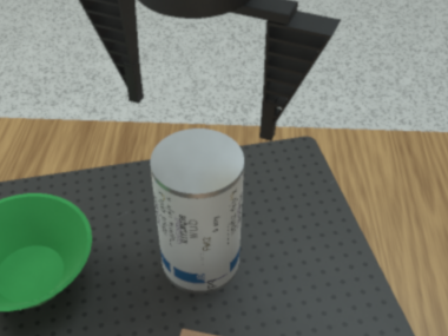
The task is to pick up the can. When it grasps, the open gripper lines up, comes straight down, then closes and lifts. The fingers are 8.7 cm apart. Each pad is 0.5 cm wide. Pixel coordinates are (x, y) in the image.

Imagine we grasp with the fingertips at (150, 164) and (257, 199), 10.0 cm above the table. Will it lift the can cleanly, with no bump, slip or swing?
Yes
